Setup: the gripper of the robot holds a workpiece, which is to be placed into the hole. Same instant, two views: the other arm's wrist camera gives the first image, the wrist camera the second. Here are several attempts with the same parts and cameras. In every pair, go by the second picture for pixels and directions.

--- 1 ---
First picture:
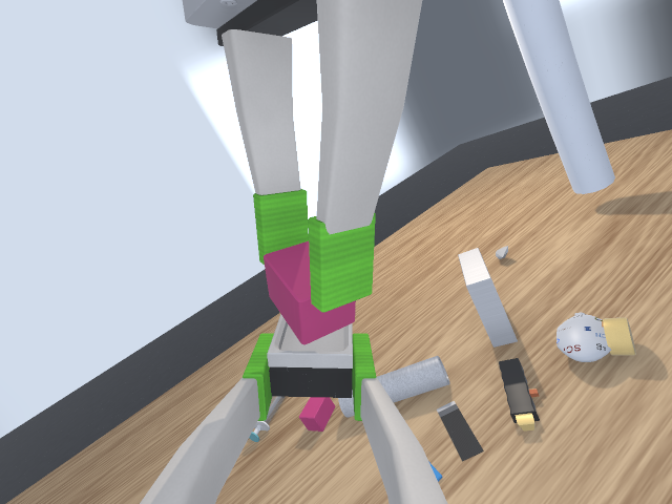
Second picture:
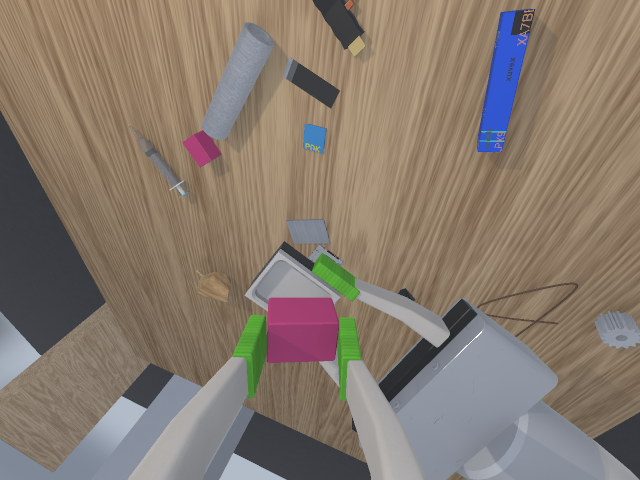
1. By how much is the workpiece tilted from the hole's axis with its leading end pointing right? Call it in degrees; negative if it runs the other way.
-10
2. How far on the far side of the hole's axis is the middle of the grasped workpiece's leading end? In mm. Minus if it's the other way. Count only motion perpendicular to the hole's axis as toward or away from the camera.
+4.1
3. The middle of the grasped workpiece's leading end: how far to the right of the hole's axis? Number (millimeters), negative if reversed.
+5.9
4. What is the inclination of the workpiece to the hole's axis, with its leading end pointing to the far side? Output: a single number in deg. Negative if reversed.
-5
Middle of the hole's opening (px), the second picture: [292, 296]
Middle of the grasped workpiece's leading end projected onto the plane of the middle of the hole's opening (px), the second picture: [301, 305]
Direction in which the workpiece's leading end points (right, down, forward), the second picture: [-0.13, -0.39, 0.91]

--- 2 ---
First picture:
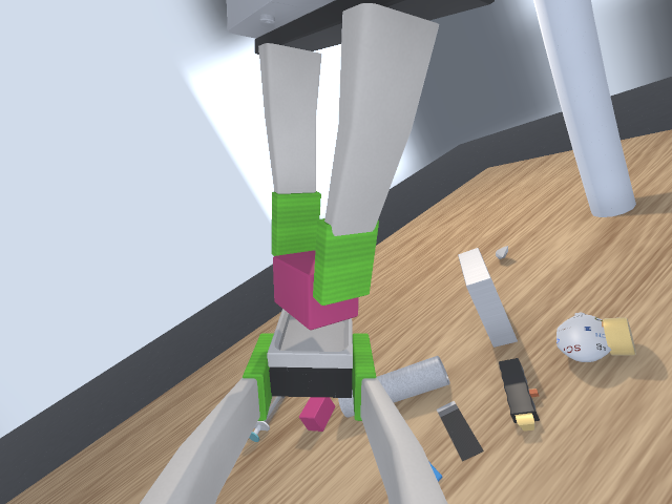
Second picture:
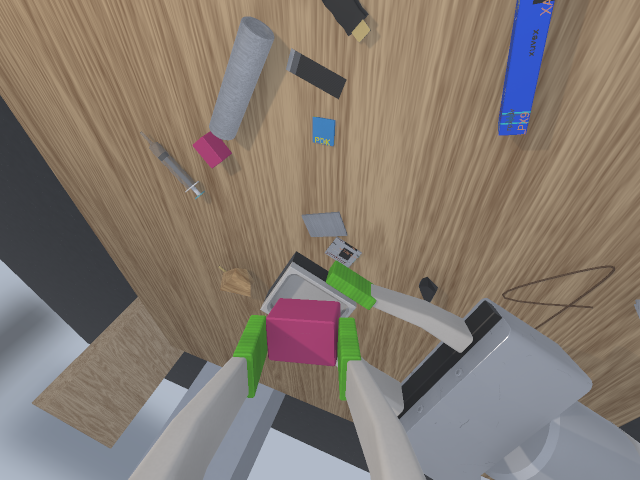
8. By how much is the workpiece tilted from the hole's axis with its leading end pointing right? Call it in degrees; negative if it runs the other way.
+7
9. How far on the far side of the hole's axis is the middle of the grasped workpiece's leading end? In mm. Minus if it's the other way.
+0.7
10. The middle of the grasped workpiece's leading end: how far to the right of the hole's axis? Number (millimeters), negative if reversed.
+2.2
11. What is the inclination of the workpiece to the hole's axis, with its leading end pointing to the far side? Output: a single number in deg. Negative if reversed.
+4
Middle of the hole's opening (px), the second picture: [307, 308]
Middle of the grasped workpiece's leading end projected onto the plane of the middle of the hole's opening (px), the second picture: [311, 310]
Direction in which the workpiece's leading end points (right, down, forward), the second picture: [0.18, -0.27, 0.95]

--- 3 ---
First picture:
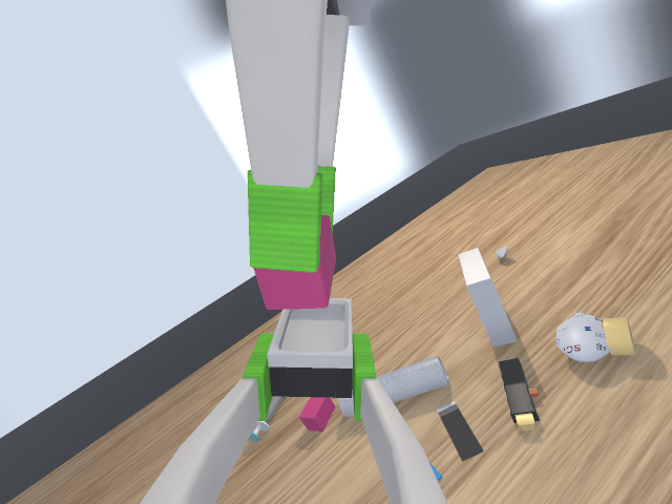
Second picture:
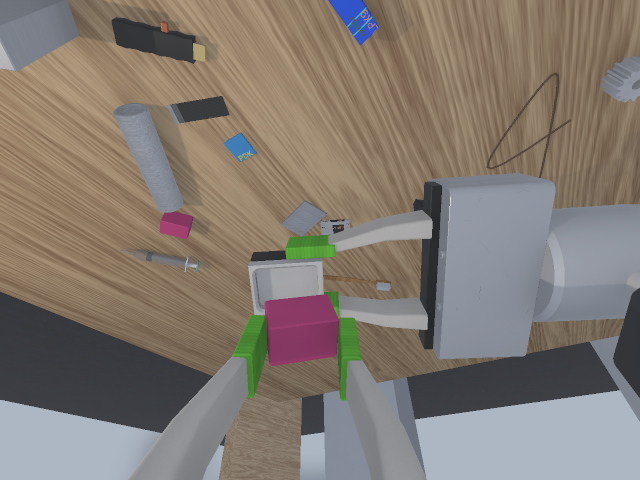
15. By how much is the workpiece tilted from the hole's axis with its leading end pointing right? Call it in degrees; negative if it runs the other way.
-10
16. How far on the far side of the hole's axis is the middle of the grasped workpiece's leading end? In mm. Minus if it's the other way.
+2.6
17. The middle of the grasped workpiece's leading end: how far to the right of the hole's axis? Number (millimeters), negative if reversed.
+5.8
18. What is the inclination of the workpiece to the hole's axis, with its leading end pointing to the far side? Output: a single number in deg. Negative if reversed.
-6
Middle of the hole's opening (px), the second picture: [287, 289]
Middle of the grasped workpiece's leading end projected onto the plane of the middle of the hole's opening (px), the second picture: [297, 293]
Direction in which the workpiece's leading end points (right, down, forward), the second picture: [-0.23, -0.42, 0.87]
